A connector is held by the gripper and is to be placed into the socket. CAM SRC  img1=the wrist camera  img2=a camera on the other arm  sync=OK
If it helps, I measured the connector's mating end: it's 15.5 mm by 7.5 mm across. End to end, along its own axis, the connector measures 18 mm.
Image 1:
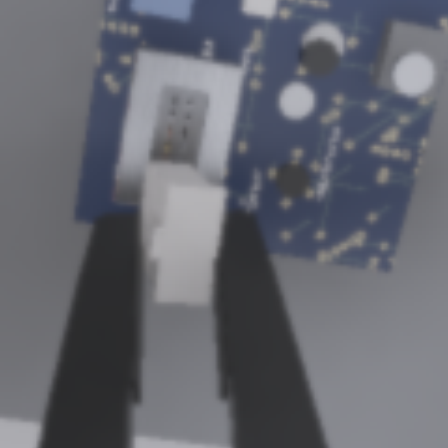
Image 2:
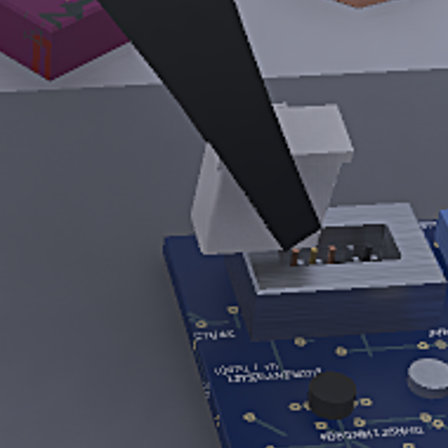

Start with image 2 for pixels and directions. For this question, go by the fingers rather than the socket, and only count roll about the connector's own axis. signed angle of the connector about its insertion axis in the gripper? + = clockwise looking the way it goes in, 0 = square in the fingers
+9.4°
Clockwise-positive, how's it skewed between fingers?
+9.4°
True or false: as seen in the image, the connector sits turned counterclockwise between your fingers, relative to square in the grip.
False
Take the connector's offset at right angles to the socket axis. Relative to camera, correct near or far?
Far
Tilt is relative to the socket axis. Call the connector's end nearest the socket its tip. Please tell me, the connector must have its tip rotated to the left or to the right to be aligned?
To the right.
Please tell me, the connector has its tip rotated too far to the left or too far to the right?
Too far to the left.
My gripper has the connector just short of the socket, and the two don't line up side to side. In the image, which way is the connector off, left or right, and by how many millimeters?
Left, 10.9 mm
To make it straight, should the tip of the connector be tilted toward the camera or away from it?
The tip should be tilted 10.1° toward the camera.
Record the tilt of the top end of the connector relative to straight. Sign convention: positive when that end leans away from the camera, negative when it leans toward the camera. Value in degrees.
-10.1°
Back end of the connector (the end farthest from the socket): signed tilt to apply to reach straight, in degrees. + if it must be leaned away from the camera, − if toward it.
10.1°
